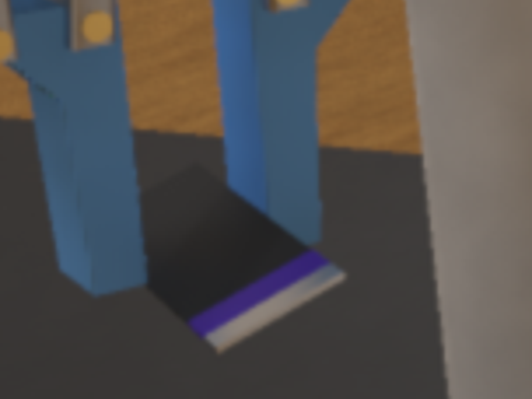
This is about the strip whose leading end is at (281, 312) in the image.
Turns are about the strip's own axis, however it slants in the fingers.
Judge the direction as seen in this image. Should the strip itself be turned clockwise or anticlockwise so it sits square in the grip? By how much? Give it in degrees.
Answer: 18° clockwise
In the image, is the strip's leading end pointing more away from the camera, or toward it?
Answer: toward
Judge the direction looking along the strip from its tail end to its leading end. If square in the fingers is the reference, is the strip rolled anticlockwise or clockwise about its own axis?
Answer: clockwise
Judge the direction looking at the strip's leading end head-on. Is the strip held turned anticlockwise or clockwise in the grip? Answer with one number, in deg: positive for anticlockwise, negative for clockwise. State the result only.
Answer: 18
